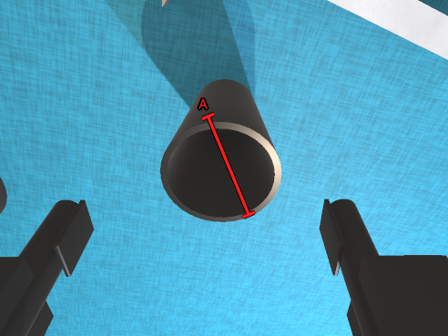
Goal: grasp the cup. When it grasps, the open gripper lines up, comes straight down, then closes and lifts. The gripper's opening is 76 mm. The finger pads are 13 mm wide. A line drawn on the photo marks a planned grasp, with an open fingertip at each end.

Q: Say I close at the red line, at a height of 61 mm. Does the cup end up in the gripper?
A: No
